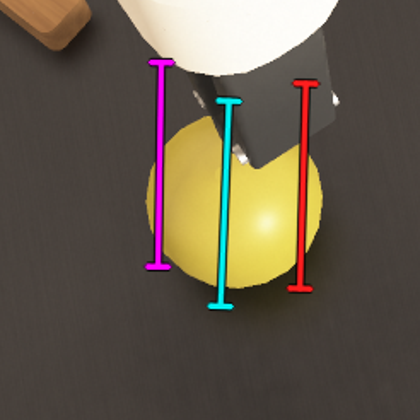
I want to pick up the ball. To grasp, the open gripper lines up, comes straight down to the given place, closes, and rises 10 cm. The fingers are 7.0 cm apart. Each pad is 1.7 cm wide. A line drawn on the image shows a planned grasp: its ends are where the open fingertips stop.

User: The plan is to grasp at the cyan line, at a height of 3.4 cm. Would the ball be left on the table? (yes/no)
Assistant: no
